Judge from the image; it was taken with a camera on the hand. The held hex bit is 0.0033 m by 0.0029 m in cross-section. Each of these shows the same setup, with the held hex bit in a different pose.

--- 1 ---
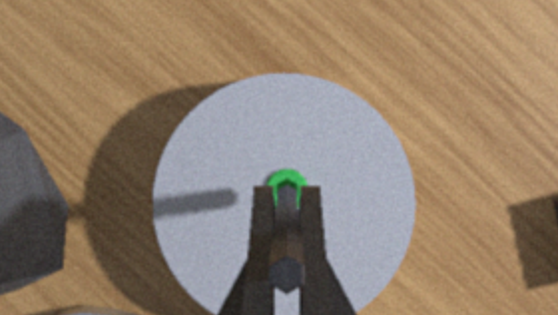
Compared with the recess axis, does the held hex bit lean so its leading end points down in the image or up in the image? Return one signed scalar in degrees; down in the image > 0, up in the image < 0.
0
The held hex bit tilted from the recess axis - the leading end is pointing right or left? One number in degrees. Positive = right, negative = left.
0

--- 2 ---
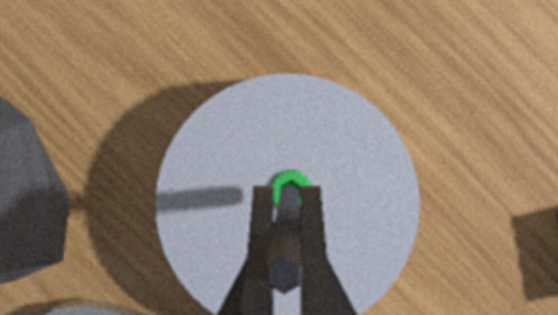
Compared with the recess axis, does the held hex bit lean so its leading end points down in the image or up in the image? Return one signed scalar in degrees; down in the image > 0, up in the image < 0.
0
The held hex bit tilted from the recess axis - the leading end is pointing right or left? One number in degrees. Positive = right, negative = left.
+1

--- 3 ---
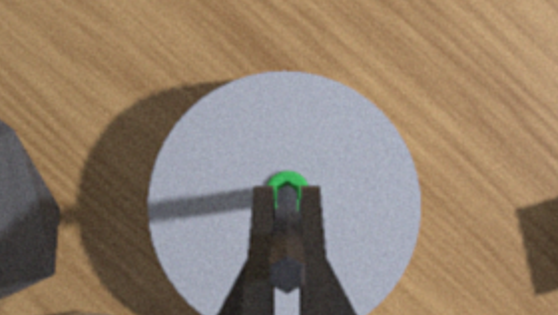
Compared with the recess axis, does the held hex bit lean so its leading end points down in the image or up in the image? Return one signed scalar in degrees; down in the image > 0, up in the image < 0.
0
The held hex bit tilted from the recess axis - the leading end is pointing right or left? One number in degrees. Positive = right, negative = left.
0

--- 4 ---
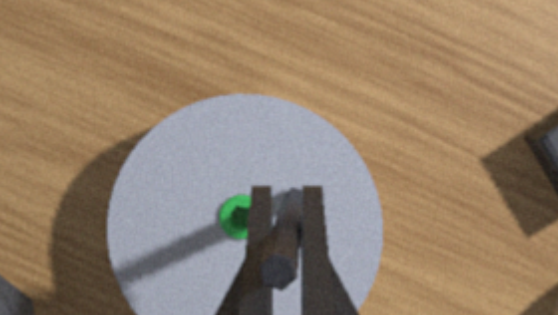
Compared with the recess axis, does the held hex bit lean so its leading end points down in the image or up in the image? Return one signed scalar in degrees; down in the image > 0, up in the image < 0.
0
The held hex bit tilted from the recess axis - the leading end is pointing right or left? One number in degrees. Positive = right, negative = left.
+1

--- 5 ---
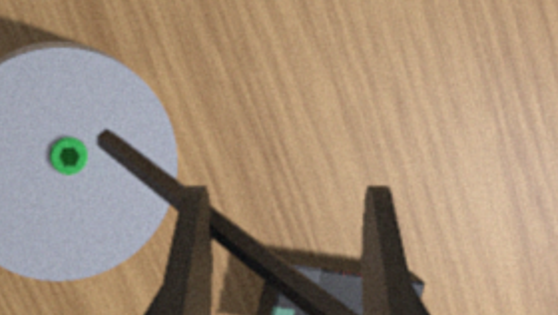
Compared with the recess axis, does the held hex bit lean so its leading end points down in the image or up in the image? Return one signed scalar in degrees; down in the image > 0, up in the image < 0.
-10
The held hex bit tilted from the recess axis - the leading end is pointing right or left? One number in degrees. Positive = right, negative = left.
-19

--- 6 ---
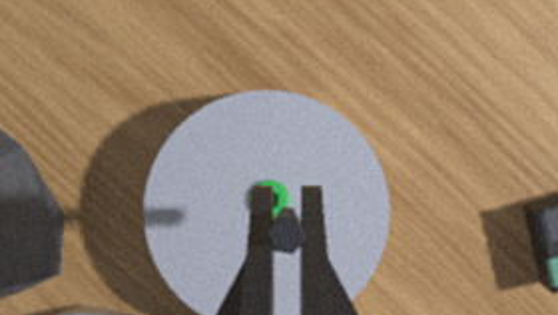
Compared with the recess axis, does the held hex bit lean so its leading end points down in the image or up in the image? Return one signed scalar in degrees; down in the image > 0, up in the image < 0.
+7
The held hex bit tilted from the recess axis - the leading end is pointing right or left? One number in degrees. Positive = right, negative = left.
0

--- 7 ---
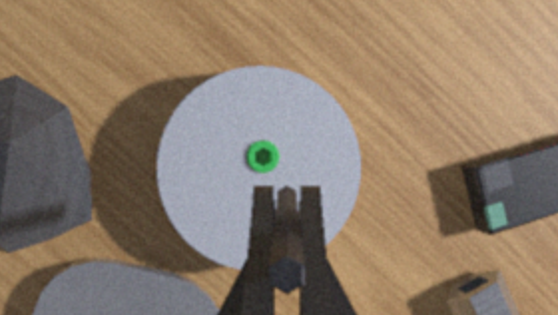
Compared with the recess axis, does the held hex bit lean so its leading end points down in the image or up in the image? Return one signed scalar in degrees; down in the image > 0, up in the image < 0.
-1
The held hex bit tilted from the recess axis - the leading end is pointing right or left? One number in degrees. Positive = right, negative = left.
+9

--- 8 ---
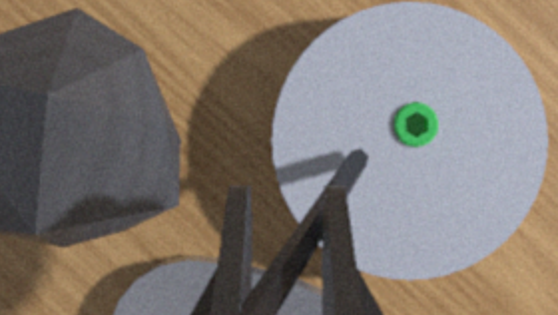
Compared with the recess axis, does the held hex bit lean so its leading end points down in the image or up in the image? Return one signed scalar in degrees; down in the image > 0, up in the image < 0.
-11
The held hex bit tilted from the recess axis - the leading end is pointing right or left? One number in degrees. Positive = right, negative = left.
+12
